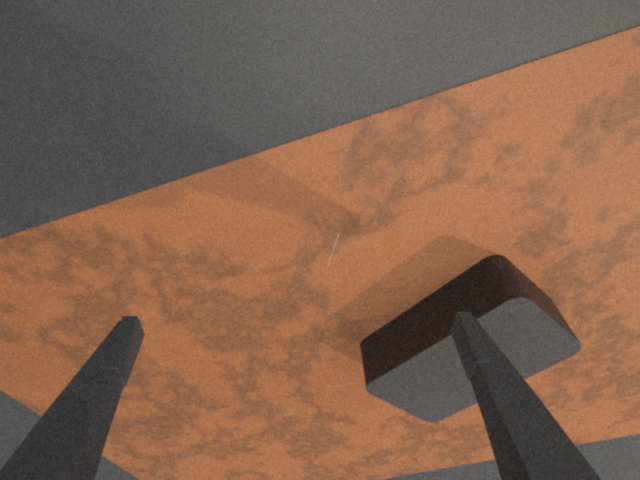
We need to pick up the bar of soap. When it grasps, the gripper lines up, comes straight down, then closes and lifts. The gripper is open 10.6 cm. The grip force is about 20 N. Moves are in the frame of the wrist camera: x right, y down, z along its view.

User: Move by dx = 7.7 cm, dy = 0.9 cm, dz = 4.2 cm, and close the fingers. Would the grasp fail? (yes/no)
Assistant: no
